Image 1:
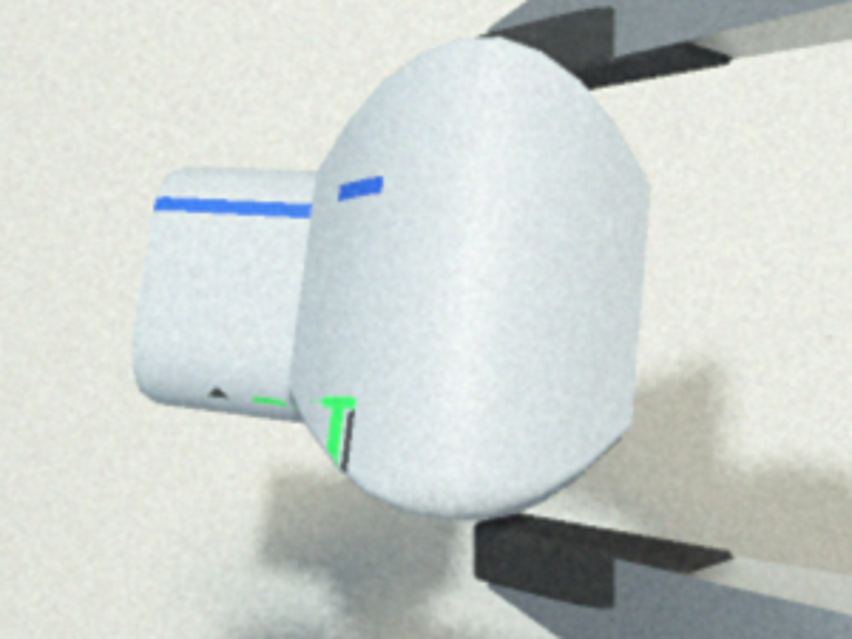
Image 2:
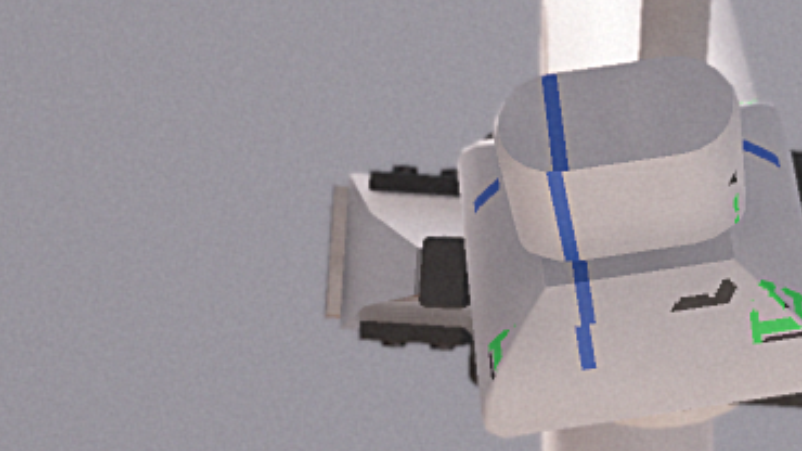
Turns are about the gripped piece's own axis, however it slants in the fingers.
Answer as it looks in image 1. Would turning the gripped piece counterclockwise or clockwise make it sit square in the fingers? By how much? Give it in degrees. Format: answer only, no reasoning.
11.3° counterclockwise
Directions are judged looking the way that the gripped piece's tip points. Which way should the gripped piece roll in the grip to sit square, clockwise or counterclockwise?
counterclockwise
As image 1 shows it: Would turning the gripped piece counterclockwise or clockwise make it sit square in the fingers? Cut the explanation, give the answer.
counterclockwise
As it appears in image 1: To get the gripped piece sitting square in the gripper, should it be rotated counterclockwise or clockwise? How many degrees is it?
11.3° counterclockwise
